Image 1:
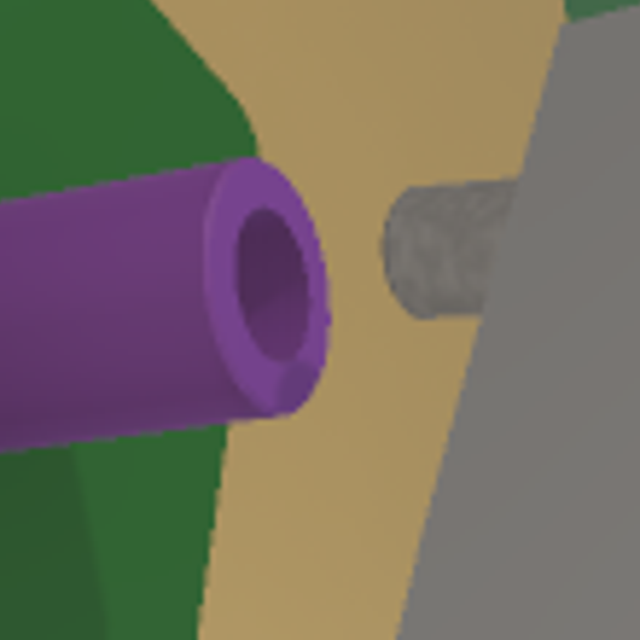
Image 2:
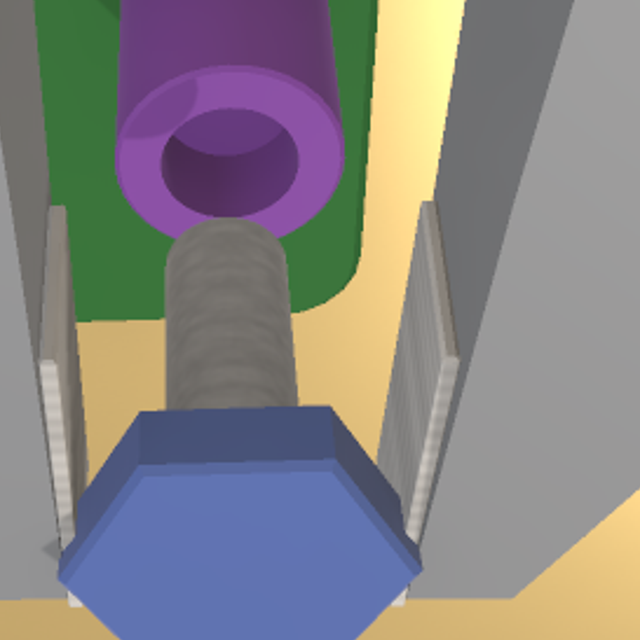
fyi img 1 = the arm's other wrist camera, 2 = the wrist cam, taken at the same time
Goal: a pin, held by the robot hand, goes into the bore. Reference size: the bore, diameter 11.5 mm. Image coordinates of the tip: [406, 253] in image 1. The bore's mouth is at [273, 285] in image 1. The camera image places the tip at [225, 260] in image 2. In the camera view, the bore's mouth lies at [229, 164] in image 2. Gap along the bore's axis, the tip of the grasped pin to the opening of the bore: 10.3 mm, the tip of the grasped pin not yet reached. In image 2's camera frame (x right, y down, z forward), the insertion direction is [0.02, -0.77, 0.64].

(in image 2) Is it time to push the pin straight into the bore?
Not yet. Tilt the pin's back end 5 deg away from the viewer, pivoting on its tip. Shift the pin 1.3 mm toward the viewer. Then guide it straight in.
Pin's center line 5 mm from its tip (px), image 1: [469, 249]
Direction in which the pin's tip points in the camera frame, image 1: [-0.91, 0.08, 0.40]
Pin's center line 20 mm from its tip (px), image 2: [232, 430]
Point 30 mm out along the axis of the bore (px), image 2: [239, 433]
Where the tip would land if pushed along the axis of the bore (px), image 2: [222, 177]
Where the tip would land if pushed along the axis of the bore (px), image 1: [279, 273]
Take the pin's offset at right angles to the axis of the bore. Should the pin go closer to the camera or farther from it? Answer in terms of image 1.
Closer
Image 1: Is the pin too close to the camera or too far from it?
Too far
